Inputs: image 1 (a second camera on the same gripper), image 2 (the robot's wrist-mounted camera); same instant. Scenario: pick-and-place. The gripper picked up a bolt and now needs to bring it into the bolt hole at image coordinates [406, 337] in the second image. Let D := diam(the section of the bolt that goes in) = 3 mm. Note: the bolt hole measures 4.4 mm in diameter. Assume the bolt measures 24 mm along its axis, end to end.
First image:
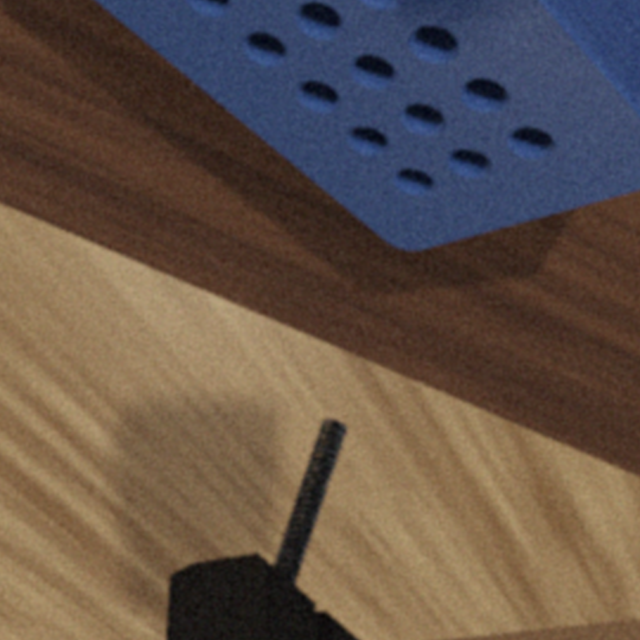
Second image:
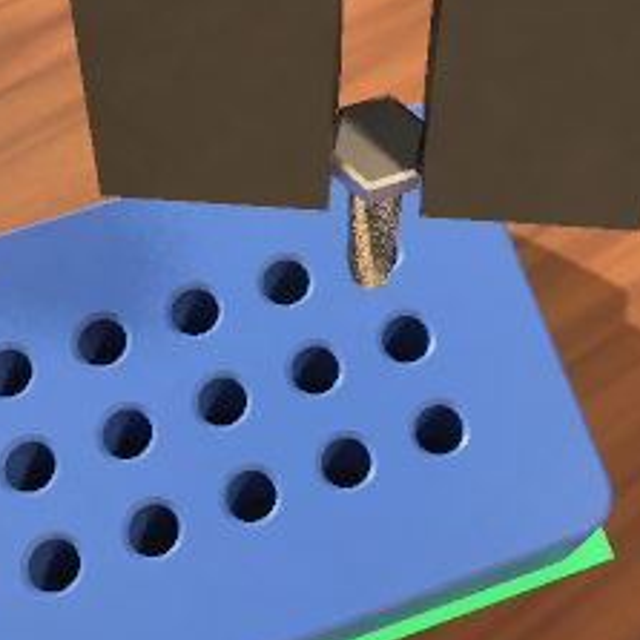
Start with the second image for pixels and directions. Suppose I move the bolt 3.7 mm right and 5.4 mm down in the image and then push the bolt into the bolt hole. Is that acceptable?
No. That move goes the wrong way. Tilt the bolt's back end 3 degrees up in the image, pivoting on its leading end. Shift the bolt 3.7 mm right and 5.4 mm up in the image. Then guide it straight in.
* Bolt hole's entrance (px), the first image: x=469, y=163
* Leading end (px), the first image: x=335, y=424
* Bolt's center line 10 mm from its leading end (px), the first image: x=305, y=513
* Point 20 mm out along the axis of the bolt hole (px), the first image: x=431, y=308
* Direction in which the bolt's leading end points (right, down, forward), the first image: [0.32, -0.86, 0.39]
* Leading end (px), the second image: x=370, y=267
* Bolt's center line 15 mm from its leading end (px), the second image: x=375, y=196
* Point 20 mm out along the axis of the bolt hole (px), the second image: x=415, y=268
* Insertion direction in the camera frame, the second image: [-0.03, 0.43, 0.90]
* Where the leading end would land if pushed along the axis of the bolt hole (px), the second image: x=365, y=396
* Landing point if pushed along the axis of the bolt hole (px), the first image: x=416, y=146
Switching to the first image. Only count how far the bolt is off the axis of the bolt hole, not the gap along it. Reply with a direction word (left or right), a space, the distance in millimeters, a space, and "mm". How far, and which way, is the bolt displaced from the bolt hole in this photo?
left 6.5 mm
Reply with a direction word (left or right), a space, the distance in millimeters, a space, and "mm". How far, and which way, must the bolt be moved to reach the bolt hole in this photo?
right 6.5 mm
